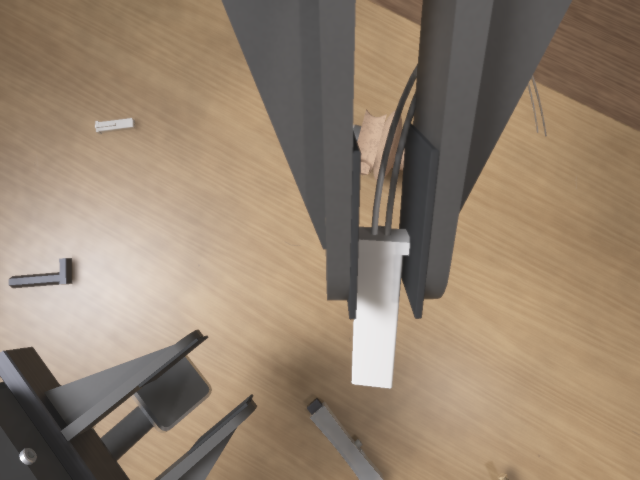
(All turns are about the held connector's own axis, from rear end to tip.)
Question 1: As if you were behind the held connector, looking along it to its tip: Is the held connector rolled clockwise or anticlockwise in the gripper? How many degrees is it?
clockwise, 10°

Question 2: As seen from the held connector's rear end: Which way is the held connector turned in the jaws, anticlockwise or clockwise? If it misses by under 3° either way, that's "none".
clockwise

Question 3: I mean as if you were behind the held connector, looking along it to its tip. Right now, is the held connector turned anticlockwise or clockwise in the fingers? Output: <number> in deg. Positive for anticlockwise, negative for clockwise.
-10

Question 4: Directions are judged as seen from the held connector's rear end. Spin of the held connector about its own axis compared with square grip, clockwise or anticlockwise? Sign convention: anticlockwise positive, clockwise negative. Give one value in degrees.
-10
